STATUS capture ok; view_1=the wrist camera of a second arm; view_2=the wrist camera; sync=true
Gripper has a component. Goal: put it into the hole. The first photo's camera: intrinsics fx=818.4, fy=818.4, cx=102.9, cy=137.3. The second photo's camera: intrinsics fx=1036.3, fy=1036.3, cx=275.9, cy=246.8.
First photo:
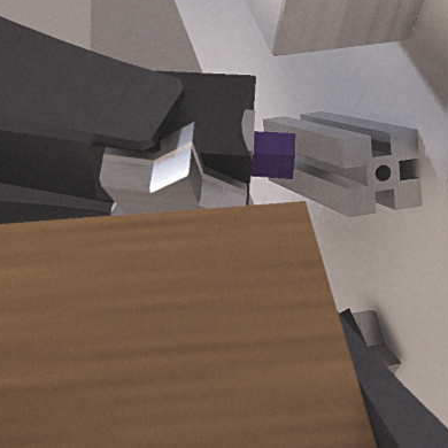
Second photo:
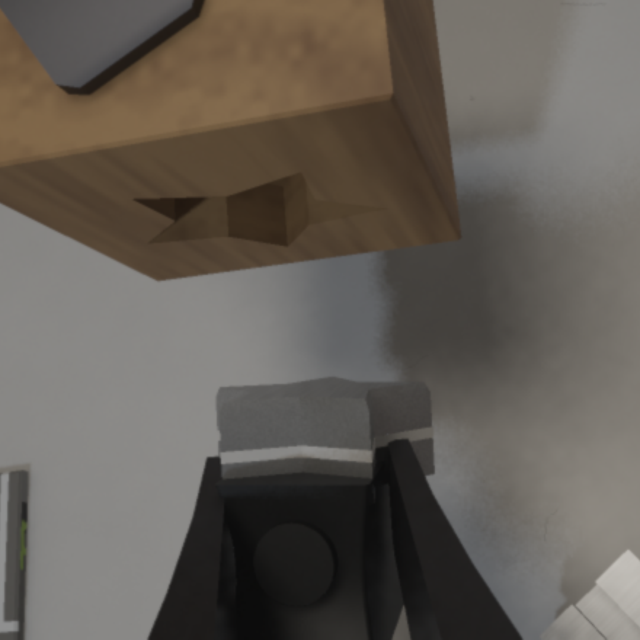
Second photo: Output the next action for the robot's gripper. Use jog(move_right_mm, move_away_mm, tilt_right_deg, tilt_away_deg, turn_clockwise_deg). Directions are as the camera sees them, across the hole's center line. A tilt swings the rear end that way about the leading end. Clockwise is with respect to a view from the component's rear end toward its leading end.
jog(-6.4, -7.4, 1, -13, -2)
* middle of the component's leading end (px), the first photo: [165, 216]
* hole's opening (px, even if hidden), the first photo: [128, 302]
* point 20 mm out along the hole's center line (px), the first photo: [120, 213]
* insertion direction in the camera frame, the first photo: [0.05, 0.72, -0.70]
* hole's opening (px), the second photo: [251, 216]
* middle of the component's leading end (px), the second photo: [312, 388]
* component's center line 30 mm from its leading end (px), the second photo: [324, 618]
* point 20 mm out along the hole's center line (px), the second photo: [261, 369]
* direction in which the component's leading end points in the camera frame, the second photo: [-0.05, -1.00, 0.03]
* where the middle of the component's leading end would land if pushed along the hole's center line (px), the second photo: [300, 228]
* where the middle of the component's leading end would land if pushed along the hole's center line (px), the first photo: [177, 311]

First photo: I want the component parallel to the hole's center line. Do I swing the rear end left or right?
left

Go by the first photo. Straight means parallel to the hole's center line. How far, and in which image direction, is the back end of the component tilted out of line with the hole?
12.3° to the right

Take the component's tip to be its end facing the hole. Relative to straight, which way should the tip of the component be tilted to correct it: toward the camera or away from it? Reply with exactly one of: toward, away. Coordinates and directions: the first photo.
toward

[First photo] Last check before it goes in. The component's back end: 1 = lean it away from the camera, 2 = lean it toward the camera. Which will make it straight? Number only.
1
